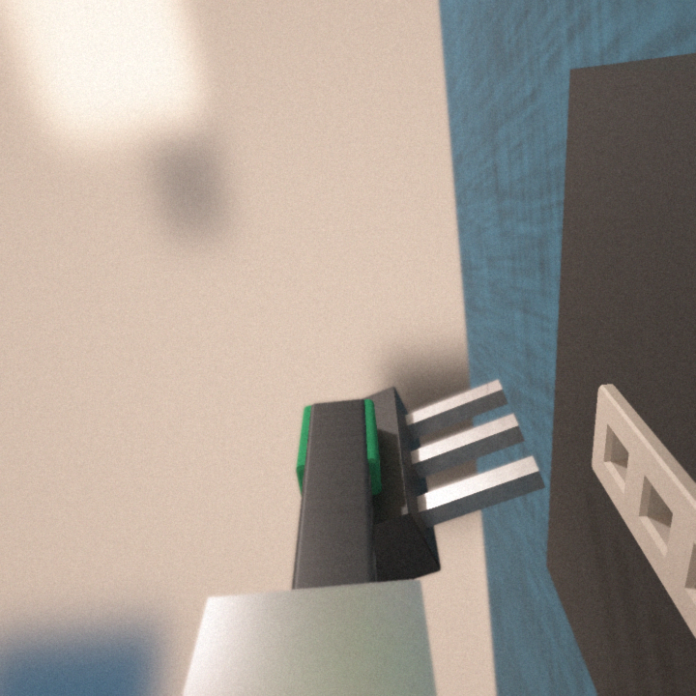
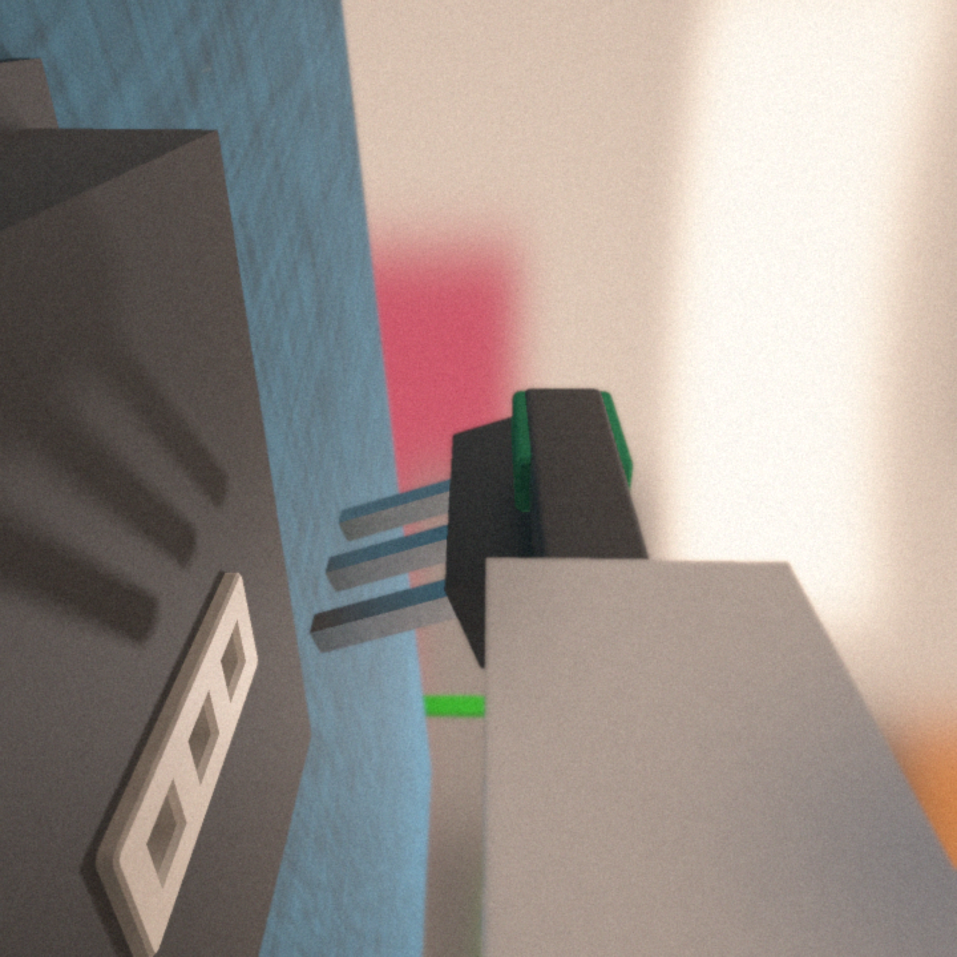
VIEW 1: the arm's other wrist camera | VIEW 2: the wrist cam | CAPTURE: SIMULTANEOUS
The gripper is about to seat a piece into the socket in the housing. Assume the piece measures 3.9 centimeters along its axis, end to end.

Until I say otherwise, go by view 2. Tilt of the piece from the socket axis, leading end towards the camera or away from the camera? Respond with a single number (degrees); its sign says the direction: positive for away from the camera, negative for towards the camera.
13
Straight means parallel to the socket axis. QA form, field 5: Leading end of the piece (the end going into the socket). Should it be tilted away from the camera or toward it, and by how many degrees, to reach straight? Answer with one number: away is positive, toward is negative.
-13°
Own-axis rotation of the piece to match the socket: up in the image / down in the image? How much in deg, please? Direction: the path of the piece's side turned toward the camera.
0°
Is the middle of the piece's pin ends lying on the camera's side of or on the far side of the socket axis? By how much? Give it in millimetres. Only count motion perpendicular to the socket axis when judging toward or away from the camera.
16.9 mm to the far side
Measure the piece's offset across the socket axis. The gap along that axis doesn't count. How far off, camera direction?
16.9 mm too far from the camera.
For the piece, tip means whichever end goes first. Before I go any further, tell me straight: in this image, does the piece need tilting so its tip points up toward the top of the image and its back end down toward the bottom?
Yes
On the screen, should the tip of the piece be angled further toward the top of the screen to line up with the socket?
Yes
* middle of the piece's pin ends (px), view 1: (519, 427)
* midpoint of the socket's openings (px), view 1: (654, 515)
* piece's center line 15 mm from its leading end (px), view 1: (438, 456)
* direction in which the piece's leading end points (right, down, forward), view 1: [0.90, -0.38, -0.20]
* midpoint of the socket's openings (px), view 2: (204, 737)
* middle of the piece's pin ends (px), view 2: (332, 574)
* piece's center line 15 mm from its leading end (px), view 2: (433, 546)
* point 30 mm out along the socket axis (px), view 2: (469, 739)
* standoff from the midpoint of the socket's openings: 10.4 mm
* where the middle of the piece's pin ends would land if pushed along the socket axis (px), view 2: (258, 574)
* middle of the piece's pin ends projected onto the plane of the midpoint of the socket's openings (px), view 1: (579, 421)
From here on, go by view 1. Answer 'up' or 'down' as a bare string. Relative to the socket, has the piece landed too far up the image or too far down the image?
up
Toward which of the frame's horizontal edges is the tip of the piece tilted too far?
Toward the top edge
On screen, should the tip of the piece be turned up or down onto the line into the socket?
down
